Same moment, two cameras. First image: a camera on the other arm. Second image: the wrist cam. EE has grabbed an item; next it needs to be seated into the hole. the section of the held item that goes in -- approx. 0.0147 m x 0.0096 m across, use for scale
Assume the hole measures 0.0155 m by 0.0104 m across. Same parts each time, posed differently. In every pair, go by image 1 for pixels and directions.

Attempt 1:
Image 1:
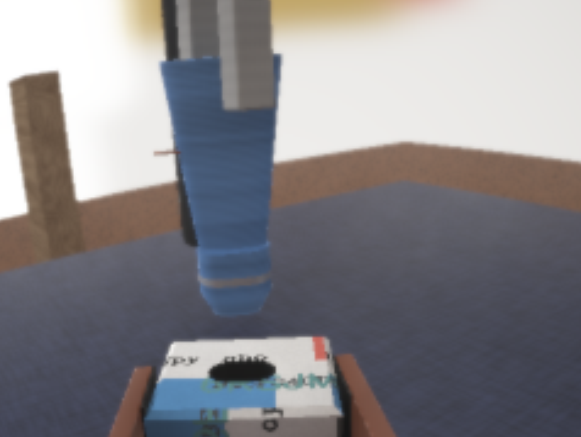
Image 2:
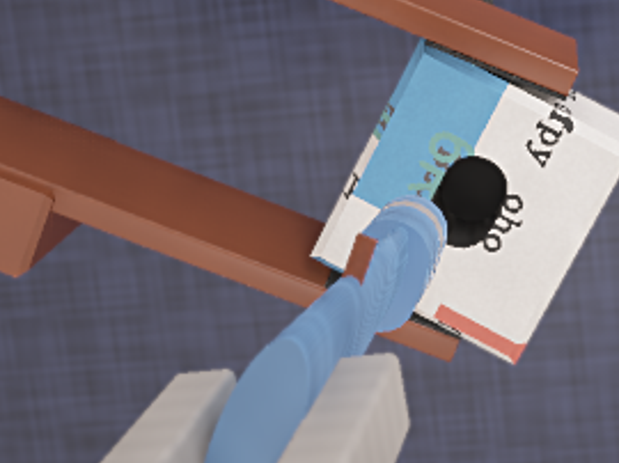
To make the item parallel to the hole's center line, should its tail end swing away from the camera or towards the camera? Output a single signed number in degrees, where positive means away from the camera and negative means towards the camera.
3
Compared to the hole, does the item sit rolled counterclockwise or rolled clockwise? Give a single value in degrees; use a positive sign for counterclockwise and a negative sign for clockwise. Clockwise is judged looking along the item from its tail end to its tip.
8
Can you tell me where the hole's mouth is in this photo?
(242, 371)
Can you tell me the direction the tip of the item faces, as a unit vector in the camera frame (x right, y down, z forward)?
[0.05, 0.93, 0.35]

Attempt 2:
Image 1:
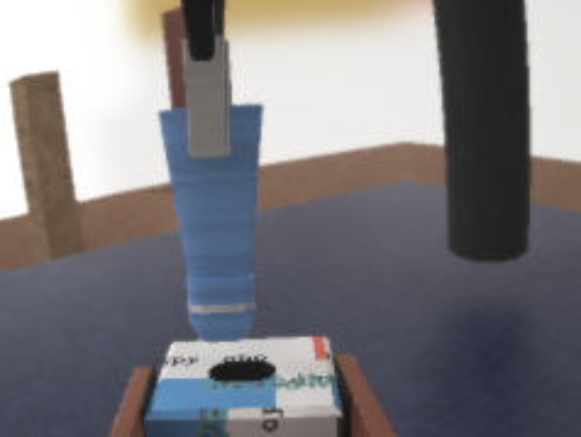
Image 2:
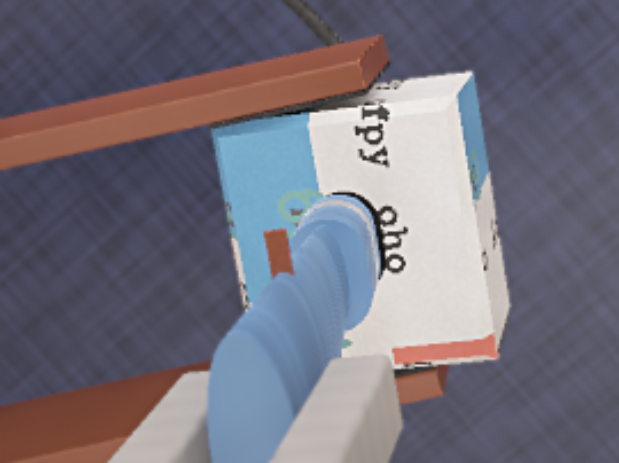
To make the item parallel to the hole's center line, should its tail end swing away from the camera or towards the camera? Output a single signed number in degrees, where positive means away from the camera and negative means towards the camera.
-9
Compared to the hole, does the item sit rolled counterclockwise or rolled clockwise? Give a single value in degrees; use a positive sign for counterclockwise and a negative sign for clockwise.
0
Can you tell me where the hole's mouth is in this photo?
(242, 371)
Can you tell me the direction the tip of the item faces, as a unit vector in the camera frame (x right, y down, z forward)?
[0.05, 0.99, 0.15]
